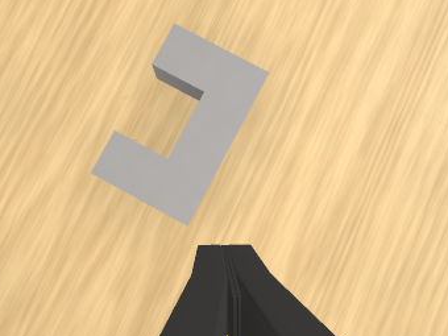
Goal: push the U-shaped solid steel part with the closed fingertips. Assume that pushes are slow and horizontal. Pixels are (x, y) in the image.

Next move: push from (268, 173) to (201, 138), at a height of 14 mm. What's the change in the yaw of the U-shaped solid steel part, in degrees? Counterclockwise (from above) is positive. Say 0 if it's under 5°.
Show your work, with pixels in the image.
In the image, it goes mostly left.
The center of mass is at (188, 129).
The push's line passes through the center of mass.
Pushing left, through the center of mass, slides it with almost no turn.
Answer: 0
